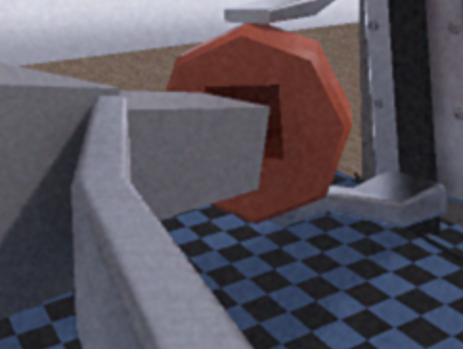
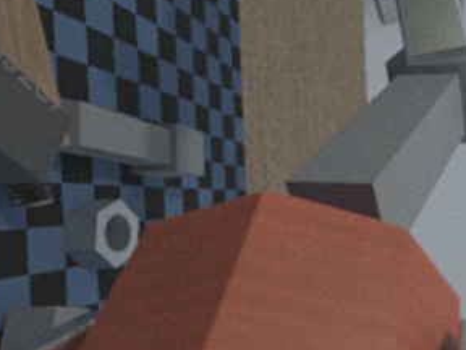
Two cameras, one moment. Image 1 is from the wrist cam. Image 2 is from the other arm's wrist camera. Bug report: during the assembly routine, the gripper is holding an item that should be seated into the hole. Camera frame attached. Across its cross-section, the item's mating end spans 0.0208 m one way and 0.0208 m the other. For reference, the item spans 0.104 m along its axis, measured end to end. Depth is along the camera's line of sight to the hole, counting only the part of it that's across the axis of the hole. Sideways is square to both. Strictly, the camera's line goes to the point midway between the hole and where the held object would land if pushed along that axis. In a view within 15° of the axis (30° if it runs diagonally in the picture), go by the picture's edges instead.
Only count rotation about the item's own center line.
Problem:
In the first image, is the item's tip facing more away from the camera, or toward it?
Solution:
Away
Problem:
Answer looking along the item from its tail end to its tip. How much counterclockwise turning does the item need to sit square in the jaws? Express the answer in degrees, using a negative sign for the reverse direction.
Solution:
10
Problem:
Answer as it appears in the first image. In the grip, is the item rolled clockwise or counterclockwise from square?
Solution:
Clockwise
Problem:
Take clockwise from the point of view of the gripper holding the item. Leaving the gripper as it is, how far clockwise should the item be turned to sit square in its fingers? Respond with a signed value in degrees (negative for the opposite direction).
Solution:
-10
